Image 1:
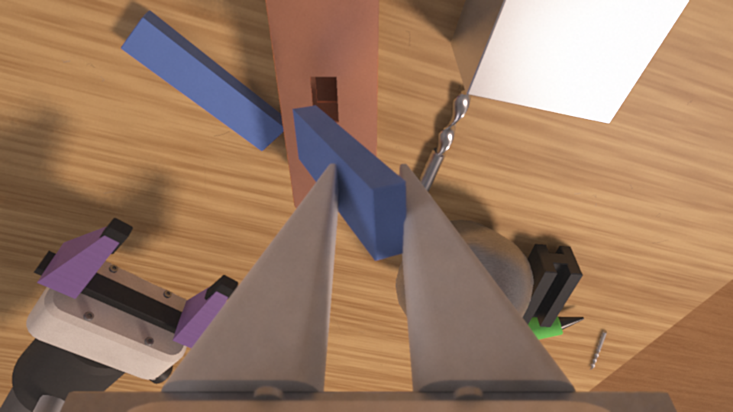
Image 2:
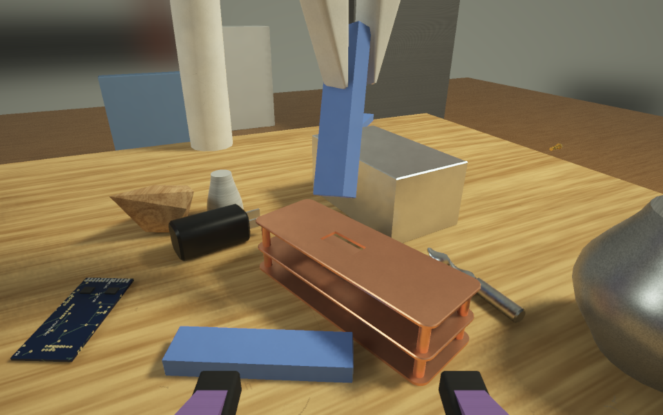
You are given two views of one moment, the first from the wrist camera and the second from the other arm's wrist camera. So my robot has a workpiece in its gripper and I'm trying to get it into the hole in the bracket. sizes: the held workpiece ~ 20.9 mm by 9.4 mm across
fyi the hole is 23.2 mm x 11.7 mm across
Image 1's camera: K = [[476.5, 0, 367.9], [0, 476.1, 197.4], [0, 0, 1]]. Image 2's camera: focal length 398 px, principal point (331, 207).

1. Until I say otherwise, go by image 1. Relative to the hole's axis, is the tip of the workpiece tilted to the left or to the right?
left

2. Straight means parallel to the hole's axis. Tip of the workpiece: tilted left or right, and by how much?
Left by 18°

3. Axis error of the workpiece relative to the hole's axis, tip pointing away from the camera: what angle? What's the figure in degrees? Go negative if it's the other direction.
20

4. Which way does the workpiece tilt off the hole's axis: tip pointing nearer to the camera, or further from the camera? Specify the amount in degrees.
further, 20°

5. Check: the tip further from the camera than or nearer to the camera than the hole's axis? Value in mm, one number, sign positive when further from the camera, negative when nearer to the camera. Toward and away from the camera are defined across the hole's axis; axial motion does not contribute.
-1

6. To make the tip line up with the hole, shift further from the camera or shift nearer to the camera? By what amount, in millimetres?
further, 1 mm

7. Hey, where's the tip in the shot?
(306, 132)

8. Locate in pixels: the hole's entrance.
(324, 100)

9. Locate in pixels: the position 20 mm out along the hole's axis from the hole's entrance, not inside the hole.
(321, 124)

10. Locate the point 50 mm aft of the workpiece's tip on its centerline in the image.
(347, 176)

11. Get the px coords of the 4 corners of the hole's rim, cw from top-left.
(309, 76), (336, 76), (338, 122), (313, 122)

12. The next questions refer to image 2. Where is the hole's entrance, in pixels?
(342, 242)

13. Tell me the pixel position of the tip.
(333, 196)

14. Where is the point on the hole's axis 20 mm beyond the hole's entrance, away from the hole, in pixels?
(343, 209)

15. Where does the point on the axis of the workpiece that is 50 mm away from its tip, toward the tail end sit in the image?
(343, 96)

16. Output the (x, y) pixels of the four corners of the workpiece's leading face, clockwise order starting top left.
(312, 194), (342, 196), (355, 198), (326, 196)

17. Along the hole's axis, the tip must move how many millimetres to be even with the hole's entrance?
28 mm

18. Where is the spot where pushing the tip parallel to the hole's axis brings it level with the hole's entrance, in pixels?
(333, 245)

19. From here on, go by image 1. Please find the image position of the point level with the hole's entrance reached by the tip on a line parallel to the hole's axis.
(312, 96)

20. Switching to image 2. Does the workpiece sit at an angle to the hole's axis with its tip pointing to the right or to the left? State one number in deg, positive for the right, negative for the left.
-4

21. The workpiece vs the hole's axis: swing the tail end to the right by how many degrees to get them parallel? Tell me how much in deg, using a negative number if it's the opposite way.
-4

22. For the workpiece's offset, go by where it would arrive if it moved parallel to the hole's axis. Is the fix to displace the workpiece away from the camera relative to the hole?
Yes

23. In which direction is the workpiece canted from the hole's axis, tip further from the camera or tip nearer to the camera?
nearer

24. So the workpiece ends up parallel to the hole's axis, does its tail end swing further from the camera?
no
